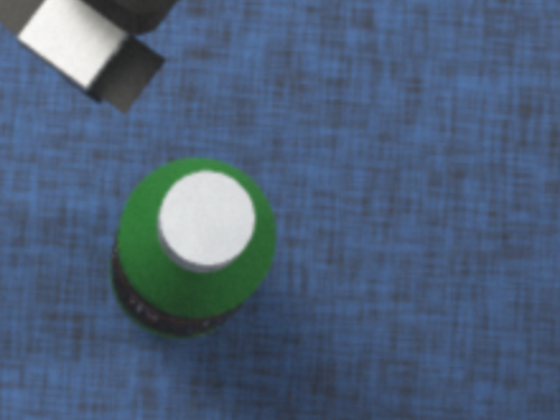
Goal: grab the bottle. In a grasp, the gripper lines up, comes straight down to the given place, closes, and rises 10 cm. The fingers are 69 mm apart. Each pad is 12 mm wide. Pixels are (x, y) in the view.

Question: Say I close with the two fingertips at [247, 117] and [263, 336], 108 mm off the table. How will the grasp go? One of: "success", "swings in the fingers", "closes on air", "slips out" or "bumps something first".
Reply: slips out
